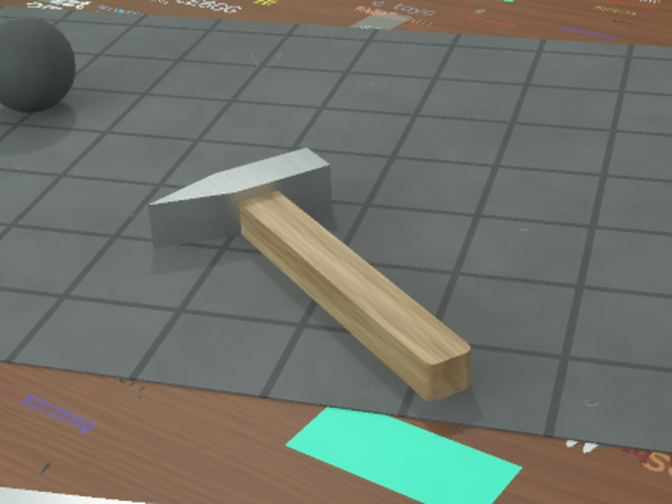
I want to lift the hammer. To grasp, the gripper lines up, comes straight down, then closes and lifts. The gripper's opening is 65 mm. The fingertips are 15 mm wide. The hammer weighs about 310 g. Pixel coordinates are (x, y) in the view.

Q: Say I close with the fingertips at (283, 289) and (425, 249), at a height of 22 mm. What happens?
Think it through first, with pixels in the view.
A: Way in: clear.
Between the pads: nothing. They close 5 mm short of it.
Answer: The fingers miss it, and close on air.
